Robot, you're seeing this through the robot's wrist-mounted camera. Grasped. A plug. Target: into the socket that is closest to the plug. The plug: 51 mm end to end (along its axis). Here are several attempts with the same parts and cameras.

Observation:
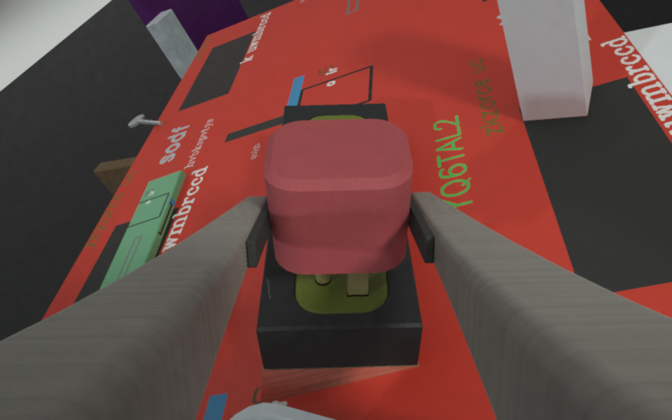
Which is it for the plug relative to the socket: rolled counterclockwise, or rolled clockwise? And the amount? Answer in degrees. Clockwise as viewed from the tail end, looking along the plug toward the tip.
0°

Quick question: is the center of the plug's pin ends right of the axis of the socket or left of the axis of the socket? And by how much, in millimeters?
0 mm

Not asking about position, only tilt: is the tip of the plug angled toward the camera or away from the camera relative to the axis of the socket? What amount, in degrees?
0°

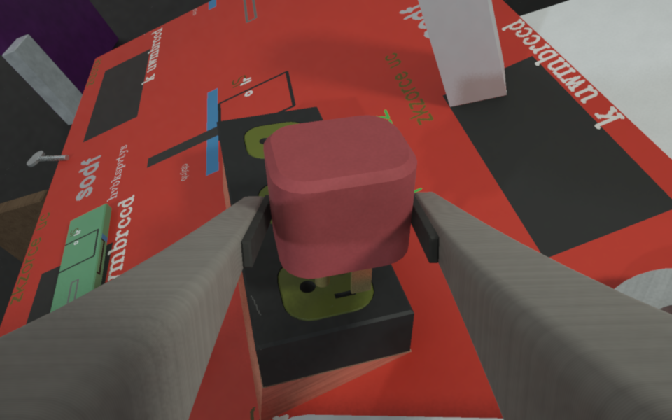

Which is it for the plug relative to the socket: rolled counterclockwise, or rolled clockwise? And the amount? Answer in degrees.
1° clockwise

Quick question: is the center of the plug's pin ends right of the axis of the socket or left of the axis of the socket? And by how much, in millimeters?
5 mm right

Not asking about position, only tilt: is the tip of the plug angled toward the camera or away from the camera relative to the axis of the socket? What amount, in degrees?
1° toward

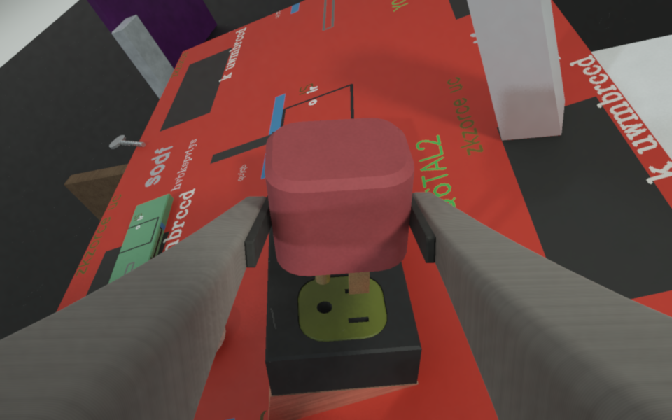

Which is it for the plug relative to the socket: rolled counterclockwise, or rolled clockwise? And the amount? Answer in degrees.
0°

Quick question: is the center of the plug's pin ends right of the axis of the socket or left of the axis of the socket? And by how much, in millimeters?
0 mm

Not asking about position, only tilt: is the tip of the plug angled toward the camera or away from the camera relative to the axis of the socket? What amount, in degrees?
0°

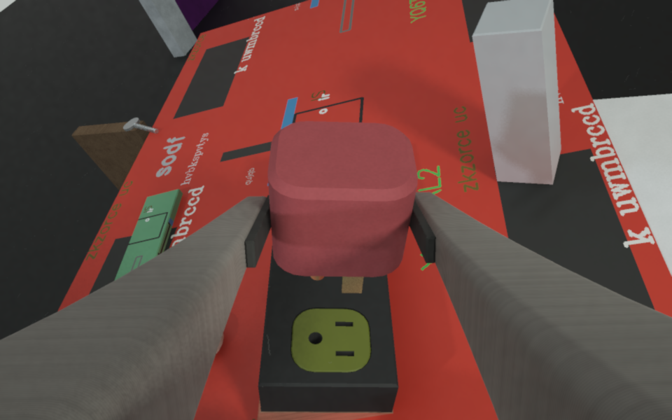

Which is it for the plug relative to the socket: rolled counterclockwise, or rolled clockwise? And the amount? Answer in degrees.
0°

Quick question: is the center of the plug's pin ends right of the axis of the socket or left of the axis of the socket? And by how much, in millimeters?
0 mm

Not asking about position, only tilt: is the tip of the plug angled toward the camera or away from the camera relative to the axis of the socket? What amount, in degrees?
0°

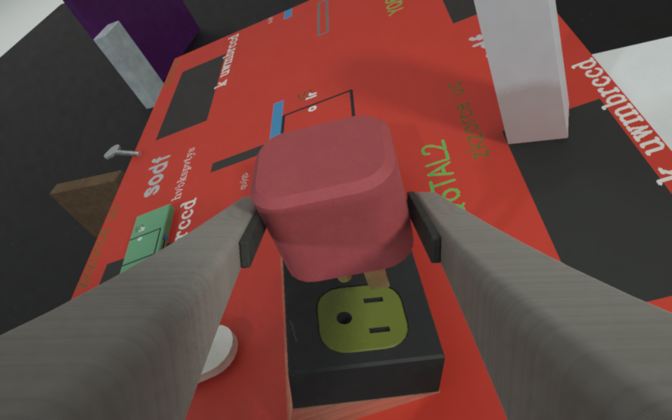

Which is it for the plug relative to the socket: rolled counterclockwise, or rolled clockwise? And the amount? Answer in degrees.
6° clockwise

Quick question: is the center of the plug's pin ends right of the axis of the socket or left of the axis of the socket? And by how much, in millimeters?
0 mm

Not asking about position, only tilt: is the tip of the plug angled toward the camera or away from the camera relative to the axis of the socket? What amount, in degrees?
4° away

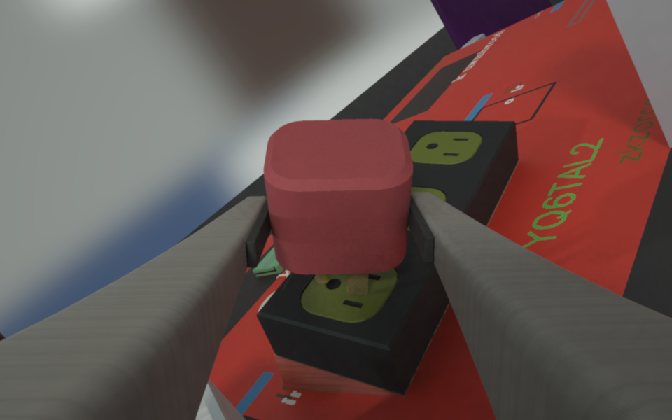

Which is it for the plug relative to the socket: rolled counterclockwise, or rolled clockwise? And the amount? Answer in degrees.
30° counterclockwise

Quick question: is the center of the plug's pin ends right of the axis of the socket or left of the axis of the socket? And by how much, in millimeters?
1 mm left

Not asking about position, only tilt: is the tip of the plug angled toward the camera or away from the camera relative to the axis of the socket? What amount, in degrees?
10° away

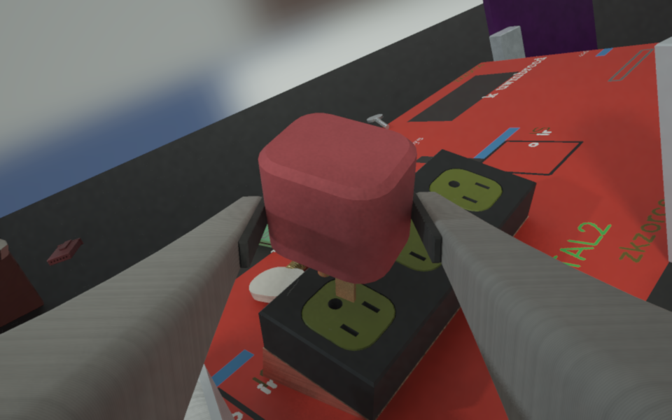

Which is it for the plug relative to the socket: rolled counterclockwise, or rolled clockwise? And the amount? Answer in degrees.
9° counterclockwise

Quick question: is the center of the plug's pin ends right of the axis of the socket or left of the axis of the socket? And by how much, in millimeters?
2 mm left

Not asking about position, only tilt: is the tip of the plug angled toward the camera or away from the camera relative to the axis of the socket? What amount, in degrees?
2° away

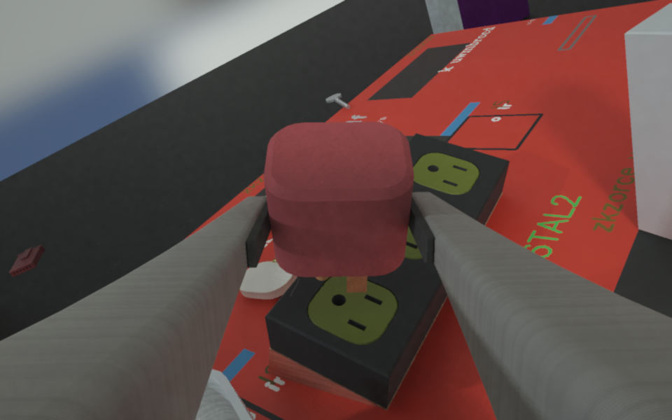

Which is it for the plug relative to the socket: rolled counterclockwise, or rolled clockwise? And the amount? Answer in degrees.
31° counterclockwise

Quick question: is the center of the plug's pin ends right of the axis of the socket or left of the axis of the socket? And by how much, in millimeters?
4 mm left

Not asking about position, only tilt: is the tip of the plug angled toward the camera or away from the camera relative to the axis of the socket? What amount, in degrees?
3° away
